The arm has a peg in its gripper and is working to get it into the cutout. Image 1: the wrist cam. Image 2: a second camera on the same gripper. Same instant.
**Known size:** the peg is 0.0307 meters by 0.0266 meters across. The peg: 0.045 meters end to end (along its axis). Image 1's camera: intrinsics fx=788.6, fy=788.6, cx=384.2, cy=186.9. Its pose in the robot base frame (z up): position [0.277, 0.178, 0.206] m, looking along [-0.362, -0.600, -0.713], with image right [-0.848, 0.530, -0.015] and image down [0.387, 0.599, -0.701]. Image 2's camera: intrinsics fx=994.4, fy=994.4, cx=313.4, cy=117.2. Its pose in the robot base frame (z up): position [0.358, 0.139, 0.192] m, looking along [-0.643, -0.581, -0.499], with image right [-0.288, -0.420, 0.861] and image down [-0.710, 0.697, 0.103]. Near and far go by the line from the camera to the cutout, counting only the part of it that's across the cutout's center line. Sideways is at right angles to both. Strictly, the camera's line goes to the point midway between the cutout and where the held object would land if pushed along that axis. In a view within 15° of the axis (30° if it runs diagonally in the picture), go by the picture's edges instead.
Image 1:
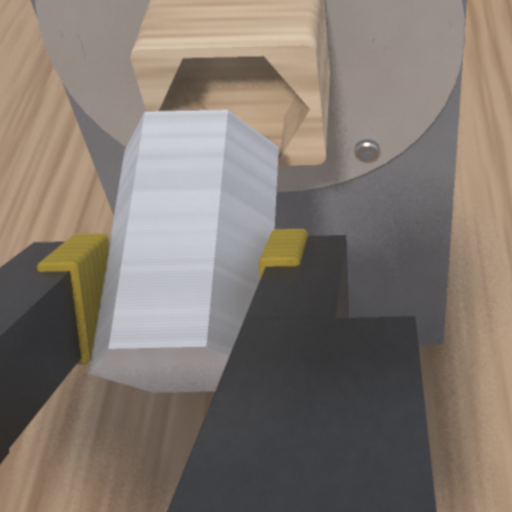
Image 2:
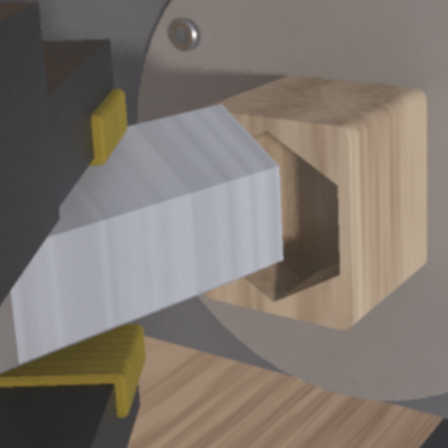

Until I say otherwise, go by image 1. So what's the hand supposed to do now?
Tilt the peg's rear end 5 degrees left and 15 degrees closer to the camera, pivoting on its leading end. Shift the peg 4.8 mm right and 4.9 mm closer to the camera. Then slide it straight in.
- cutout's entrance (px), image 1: (234, 111)
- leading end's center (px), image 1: (201, 148)
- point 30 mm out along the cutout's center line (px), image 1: (214, 220)
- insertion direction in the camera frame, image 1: [-0.02, -0.71, 0.70]
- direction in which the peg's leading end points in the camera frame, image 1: [-0.02, -0.87, 0.49]
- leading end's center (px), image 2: (226, 195)
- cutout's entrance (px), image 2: (269, 218)
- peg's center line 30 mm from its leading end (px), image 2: (64, 246)
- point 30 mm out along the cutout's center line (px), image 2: (157, 283)
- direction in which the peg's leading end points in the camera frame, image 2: [0.72, -0.20, 0.67]
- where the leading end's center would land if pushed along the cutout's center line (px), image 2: (252, 181)
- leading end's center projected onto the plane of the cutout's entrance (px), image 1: (207, 123)
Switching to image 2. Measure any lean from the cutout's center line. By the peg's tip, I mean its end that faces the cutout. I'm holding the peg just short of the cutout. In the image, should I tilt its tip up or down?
Up
